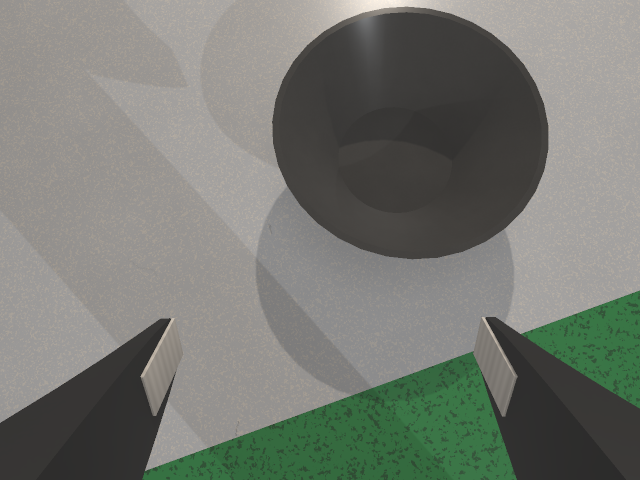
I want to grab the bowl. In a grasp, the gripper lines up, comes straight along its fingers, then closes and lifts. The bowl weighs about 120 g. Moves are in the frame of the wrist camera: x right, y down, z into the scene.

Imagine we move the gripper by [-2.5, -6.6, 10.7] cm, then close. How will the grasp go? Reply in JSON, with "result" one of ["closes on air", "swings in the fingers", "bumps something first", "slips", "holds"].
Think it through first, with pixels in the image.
Open fingertips: [203, 168] and [352, 166]
Their height above the table: 2.4 cm
Way in: clear.
The fingers overlap it by 3.3 cm from their tips.
Width at the pads: 2.4 cm
Once gripped, the pads press on it about 25° from head-on.
Weight: about 120 g
Center of mass: [399, 146]
That's more twist than the pads can resist.
Answer: {"result": "swings in the fingers"}

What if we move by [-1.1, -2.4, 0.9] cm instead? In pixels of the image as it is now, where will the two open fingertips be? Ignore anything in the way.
[152, 250] and [427, 248]

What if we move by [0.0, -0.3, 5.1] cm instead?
[224, 297] and [426, 296]

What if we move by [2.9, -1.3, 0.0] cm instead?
[282, 289] and [581, 288]

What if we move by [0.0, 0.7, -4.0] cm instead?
[97, 434] and [570, 435]

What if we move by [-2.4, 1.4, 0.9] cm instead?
[110, 375] and [384, 375]

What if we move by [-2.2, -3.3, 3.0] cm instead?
[147, 222] and [379, 220]

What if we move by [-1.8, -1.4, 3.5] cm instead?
[163, 273] and [388, 272]

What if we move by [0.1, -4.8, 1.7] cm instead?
[200, 172] and [458, 169]
